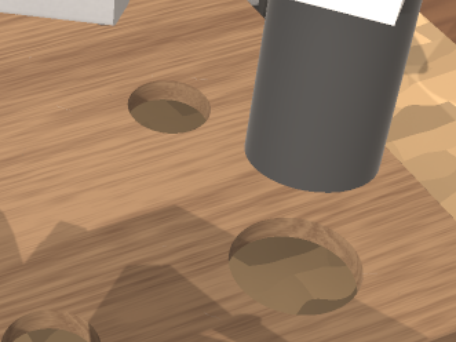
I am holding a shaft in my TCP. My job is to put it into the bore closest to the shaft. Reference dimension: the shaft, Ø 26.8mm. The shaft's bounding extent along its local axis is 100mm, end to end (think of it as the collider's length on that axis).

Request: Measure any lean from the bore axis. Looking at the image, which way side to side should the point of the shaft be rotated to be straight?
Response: Left
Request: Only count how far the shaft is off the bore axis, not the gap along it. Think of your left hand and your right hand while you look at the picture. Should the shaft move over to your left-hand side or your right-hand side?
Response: It should move over to the right-hand side.
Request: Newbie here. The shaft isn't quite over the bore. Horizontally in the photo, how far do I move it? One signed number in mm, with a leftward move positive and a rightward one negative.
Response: -2 mm
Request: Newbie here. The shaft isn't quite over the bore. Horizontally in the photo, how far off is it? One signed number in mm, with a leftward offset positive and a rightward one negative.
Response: +2 mm
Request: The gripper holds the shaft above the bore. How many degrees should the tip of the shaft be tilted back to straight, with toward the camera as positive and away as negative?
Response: -8°
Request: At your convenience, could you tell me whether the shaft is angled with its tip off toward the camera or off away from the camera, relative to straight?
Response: Toward
